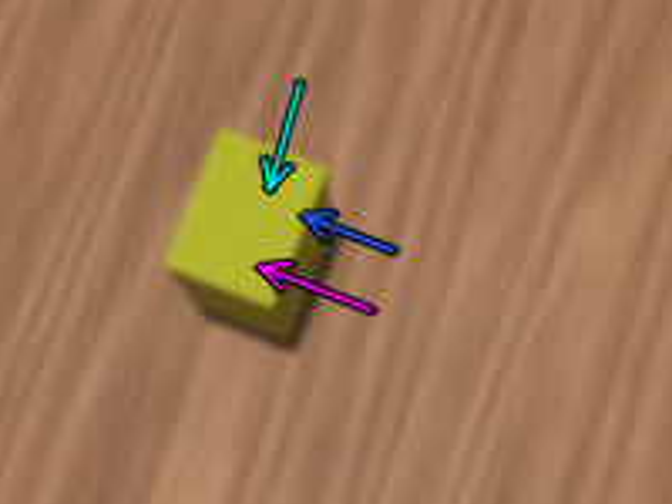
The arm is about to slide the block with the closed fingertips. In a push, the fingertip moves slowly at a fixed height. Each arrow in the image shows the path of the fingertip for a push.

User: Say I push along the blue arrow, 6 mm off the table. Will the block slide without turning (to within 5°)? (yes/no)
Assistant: no
